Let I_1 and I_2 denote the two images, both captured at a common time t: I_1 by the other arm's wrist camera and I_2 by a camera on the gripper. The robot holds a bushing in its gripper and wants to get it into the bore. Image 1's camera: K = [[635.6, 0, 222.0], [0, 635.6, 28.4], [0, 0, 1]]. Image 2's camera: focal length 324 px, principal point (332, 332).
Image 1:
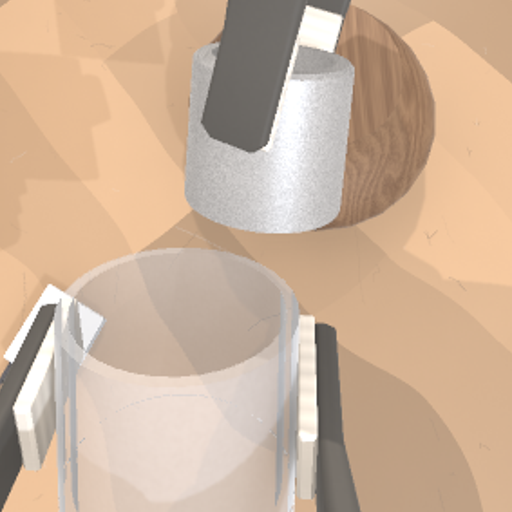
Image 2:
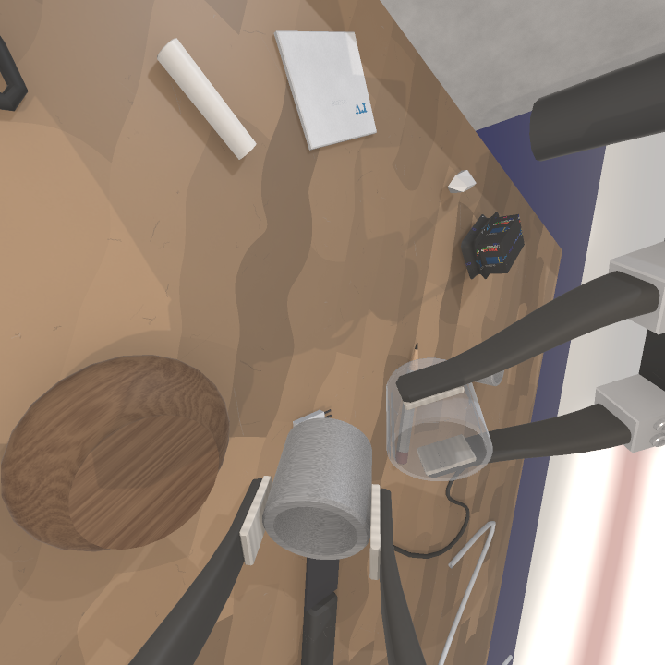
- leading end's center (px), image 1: (261, 195)
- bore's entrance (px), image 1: (178, 304)
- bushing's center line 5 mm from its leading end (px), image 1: (263, 170)
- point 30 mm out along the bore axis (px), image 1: (178, 88)
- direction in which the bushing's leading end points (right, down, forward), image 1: [-0.07, 0.98, 0.16]
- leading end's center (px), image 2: (328, 449)
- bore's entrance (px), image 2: (438, 452)
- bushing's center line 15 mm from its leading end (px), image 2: (321, 491)
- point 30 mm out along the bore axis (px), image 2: (455, 556)
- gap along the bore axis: 0.21 cm
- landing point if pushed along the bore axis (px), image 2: (329, 444)
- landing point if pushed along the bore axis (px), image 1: (261, 206)
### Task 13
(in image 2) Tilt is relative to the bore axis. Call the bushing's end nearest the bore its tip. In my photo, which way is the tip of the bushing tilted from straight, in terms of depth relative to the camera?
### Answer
Away from the camera
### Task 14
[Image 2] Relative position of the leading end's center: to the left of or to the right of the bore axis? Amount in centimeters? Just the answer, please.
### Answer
3.55 cm left
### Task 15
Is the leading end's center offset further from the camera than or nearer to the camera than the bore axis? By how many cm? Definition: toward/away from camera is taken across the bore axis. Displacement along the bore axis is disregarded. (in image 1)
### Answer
3.31 cm further
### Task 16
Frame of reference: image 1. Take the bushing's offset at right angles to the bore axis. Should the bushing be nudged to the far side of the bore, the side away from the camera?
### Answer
No
